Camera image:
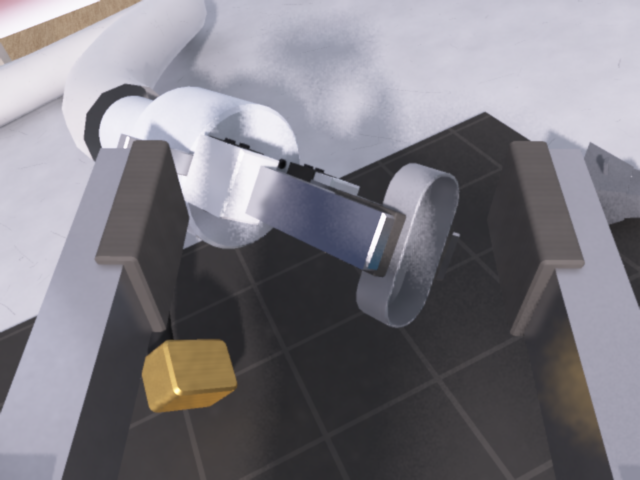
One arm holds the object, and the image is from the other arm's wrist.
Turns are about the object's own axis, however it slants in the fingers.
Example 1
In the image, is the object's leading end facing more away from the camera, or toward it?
Toward
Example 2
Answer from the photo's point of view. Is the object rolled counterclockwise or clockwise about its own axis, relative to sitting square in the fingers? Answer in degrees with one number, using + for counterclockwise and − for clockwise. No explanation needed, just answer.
5
